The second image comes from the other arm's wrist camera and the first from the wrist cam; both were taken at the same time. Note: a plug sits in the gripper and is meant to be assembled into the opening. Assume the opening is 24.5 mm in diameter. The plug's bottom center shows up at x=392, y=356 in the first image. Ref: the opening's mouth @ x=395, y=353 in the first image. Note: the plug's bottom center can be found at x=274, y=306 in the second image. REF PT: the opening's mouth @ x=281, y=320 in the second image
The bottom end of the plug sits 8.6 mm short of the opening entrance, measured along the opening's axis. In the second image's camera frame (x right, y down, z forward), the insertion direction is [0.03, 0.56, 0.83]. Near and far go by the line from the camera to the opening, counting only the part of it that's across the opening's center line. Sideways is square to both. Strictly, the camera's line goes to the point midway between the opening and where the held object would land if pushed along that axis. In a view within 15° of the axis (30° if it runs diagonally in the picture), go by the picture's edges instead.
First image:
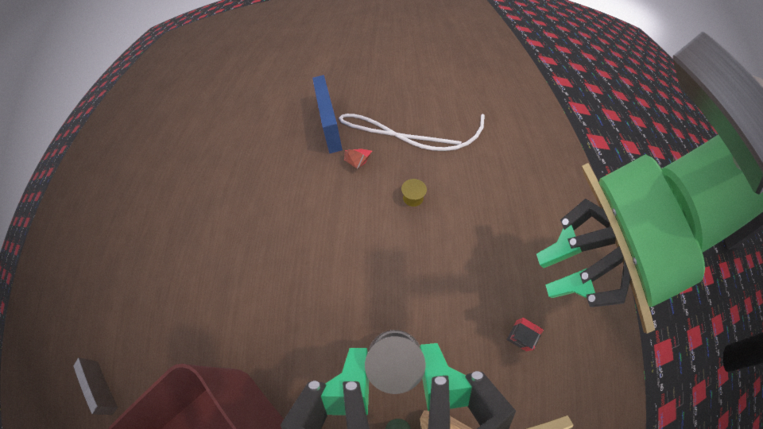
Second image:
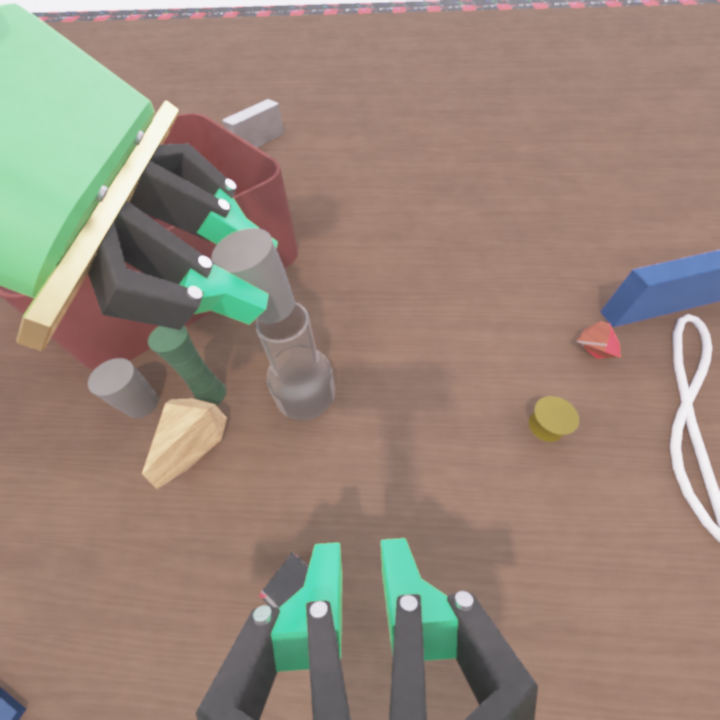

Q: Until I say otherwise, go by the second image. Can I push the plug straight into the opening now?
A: No. Swing the plug's top 8 degrees to the right, pivoting on its bottom. Move the plug 0.0014 m to the right and 0.0021 m nearer to the camera. Then guide it straight in.
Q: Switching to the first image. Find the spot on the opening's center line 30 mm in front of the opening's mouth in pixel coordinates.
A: x=395, y=351
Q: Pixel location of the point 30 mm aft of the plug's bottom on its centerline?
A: x=394, y=363
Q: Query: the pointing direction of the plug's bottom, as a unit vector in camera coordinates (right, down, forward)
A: [-0.04, 0.37, 0.93]
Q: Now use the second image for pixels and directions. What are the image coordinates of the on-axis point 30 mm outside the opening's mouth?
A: x=267, y=275
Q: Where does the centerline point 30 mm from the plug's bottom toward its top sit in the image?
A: x=247, y=260
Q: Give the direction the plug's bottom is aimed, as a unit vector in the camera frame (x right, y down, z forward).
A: [0.17, 0.52, 0.84]
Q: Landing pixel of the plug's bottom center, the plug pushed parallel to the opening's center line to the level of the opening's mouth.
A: x=278, y=318
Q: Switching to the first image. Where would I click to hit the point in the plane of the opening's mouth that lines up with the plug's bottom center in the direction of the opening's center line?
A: x=392, y=356
